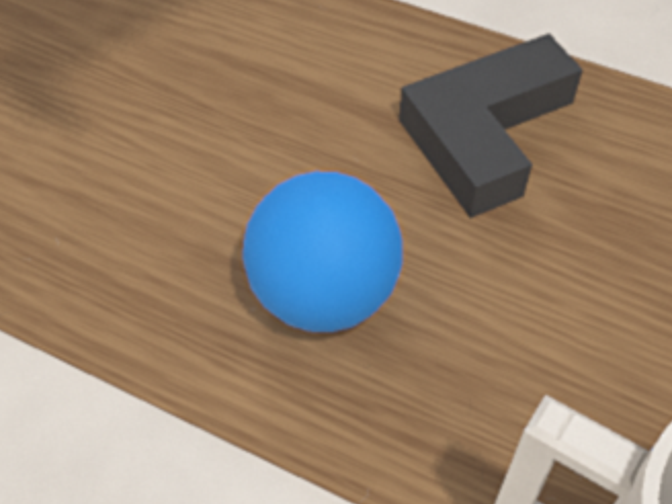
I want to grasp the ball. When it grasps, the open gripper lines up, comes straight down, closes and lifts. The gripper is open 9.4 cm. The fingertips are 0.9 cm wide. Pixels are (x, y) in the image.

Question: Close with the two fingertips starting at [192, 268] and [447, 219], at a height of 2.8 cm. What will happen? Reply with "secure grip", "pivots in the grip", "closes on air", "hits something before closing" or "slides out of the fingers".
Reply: secure grip
